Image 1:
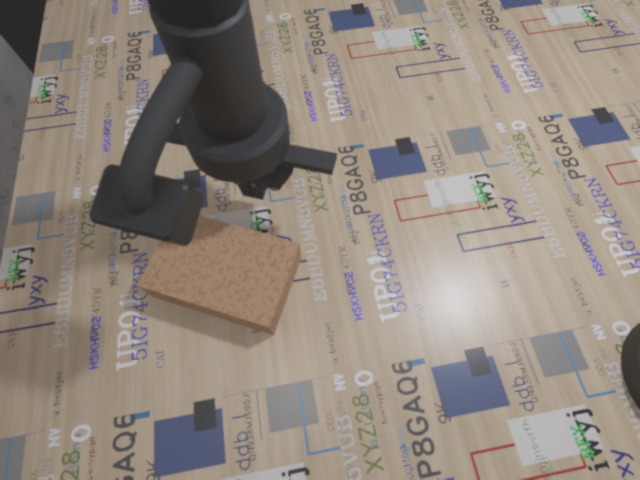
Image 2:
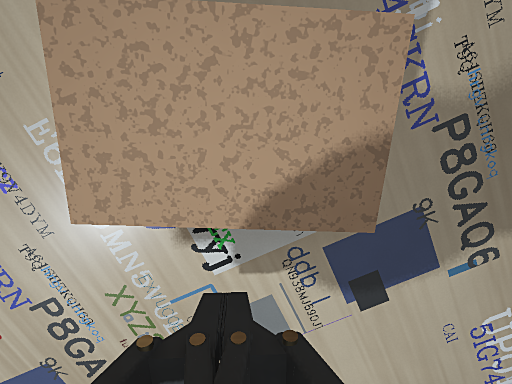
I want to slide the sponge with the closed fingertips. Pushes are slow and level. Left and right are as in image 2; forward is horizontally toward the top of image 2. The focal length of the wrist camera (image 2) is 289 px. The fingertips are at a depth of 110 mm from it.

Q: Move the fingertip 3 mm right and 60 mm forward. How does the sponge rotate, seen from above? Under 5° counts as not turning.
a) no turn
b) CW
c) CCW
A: a
